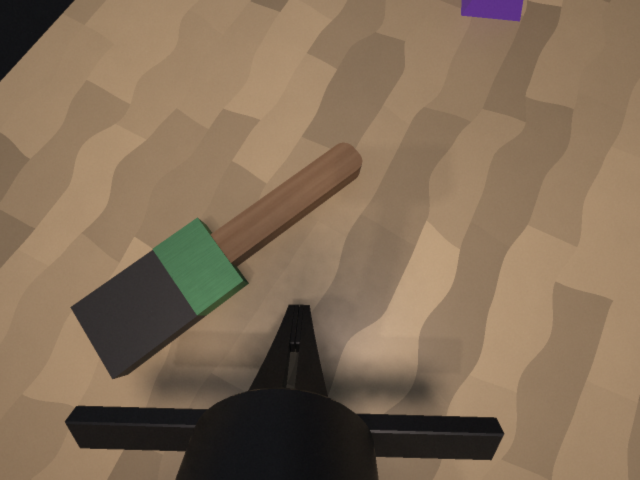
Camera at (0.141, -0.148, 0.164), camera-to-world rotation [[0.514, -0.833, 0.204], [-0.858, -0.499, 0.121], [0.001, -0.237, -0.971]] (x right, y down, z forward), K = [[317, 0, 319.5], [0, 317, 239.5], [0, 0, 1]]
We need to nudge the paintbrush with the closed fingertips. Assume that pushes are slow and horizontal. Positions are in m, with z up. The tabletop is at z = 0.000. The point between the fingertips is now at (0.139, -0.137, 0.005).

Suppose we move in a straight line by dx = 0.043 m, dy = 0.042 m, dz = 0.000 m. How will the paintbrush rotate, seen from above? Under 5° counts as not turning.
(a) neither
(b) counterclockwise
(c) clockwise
b

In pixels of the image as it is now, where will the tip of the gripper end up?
(274, 195)

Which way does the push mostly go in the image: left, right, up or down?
up

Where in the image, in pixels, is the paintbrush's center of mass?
(216, 256)
